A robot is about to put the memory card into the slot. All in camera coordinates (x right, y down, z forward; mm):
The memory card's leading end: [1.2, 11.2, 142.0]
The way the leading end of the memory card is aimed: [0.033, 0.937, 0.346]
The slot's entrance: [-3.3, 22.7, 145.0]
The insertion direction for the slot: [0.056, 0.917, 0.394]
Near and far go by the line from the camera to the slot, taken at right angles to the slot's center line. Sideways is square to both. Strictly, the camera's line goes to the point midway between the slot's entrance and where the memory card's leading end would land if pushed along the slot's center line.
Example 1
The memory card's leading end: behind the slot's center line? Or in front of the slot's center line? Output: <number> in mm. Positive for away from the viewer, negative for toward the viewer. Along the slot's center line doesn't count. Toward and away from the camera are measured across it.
1.5

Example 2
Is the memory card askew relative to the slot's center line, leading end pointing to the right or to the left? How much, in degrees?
Left, 1 degree

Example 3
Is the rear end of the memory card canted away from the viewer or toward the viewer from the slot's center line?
Away

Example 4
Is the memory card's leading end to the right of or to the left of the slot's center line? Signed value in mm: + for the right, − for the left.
5.2
